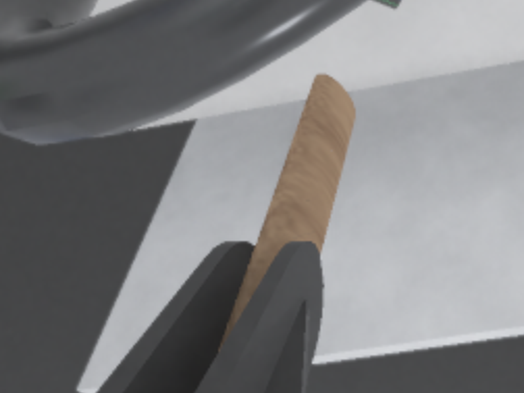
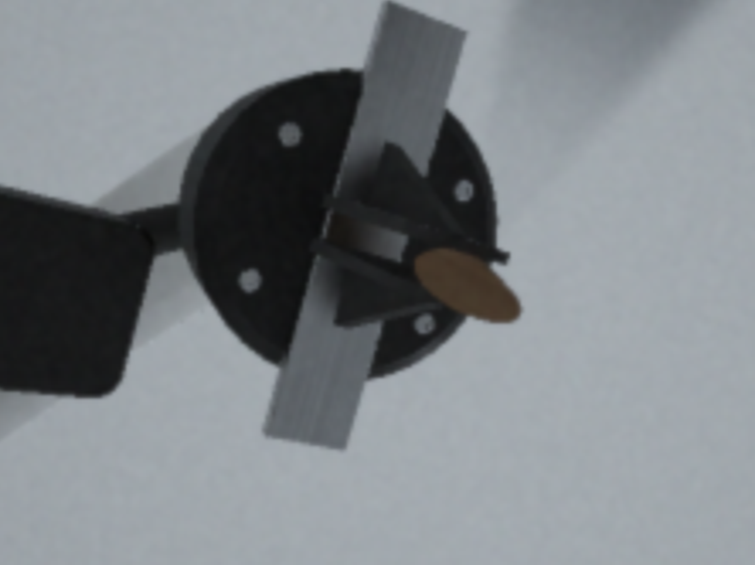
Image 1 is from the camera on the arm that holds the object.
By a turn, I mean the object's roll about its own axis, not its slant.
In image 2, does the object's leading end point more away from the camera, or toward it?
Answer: toward
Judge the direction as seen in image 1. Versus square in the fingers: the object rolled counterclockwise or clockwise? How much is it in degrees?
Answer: 12° counterclockwise
